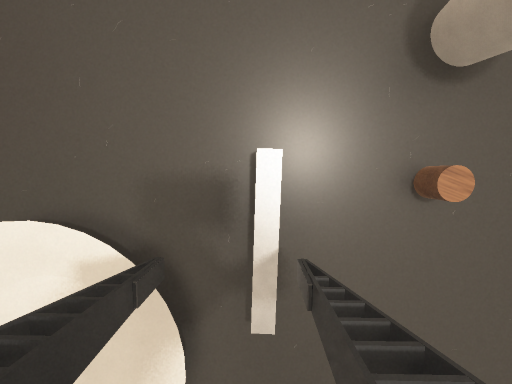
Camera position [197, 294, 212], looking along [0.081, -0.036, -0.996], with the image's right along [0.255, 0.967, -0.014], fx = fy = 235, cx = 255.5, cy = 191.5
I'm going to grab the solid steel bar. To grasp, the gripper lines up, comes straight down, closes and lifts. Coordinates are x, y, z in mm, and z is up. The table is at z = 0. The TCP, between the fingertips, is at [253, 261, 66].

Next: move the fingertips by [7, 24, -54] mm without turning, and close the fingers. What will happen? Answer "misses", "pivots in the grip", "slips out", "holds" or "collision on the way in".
holds

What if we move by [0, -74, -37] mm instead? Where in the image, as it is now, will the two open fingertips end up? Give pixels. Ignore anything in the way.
[96, 270] and [200, 272]

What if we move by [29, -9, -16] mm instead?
[172, 299] and [290, 301]
